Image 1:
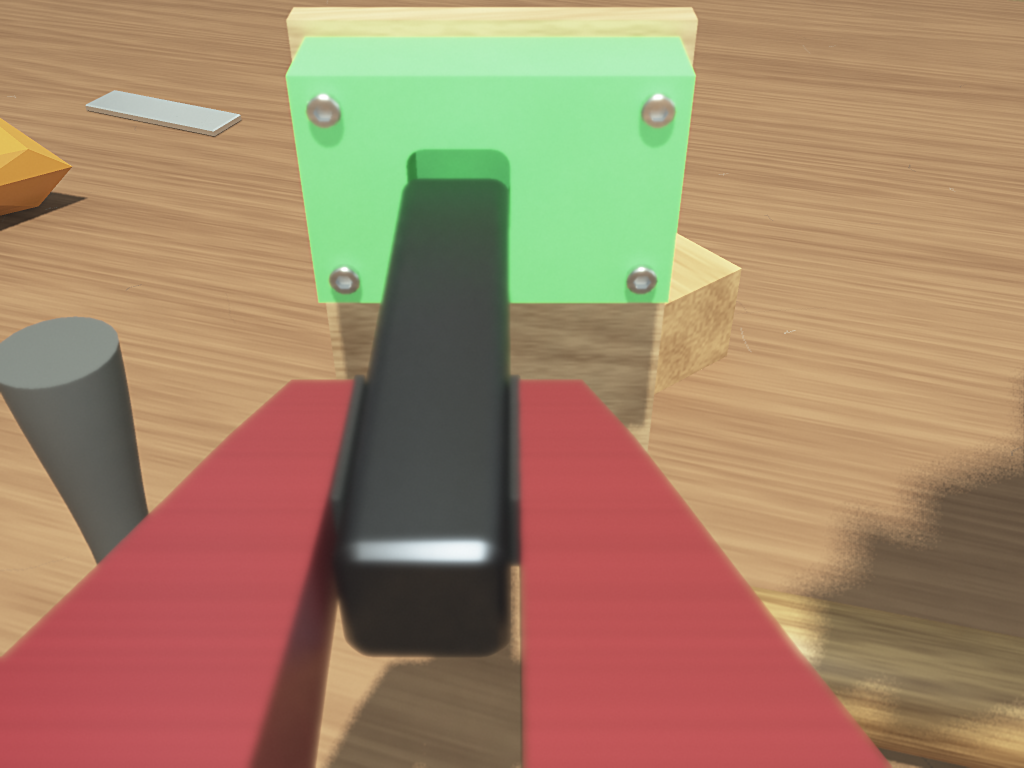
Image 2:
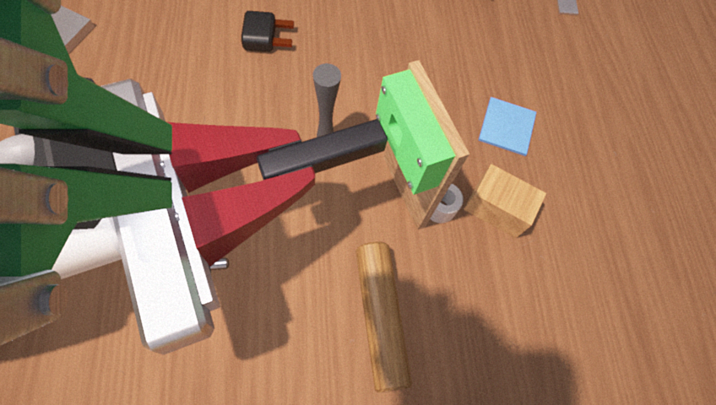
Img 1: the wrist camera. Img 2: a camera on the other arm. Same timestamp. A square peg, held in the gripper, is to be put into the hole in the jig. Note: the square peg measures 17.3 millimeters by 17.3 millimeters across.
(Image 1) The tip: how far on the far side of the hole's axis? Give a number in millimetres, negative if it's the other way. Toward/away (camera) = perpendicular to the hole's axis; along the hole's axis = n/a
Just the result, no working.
0.1
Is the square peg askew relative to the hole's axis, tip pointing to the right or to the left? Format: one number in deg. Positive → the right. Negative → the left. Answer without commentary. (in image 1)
0
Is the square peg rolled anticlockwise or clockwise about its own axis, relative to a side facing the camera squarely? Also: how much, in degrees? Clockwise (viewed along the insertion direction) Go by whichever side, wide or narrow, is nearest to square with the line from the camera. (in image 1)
Anticlockwise, 6°
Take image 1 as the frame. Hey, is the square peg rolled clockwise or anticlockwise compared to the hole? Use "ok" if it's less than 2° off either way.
ok
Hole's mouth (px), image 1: (459, 197)
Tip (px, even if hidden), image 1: (457, 223)
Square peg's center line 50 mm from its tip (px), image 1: (440, 419)
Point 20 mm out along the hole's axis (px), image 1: (454, 256)
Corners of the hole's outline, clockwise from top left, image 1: (404, 149), (510, 149), (510, 241), (411, 241)
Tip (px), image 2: (382, 134)
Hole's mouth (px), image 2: (395, 130)
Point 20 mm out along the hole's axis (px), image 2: (366, 139)
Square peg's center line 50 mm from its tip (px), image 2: (307, 158)
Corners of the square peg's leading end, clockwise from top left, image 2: (378, 118), (388, 138), (385, 150), (376, 131)
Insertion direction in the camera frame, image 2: [0.92, -0.32, 0.21]
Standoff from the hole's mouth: 9.4 mm
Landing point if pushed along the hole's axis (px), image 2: (395, 130)
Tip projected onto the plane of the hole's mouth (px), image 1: (459, 197)
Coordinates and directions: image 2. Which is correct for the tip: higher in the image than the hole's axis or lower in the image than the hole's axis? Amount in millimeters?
0.0 mm
